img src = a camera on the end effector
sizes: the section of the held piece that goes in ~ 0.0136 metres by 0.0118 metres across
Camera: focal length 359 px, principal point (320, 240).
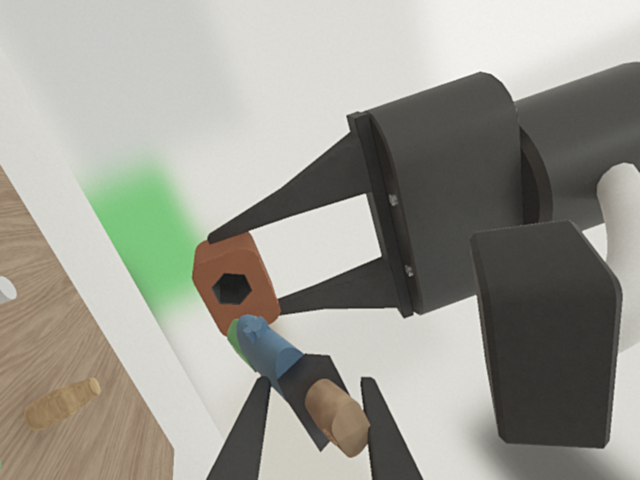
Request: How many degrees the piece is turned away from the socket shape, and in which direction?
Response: 5° counterclockwise
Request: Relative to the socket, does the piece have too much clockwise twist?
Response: No.
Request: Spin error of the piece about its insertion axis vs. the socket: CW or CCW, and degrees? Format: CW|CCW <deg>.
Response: CCW 5
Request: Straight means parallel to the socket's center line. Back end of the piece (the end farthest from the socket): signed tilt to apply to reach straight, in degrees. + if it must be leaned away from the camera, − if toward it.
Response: 7°
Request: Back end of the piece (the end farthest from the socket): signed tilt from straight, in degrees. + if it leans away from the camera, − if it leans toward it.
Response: -7°
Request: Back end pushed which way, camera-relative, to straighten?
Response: Away from the camera.
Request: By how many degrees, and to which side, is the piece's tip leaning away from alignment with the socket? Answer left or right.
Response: 22 degrees, left
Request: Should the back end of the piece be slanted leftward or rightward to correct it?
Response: It should be slanted leftward.
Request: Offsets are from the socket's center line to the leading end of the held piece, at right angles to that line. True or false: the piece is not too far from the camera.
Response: False
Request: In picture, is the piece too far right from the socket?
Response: Yes
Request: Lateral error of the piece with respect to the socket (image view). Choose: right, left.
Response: Right
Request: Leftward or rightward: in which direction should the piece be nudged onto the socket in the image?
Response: Leftward
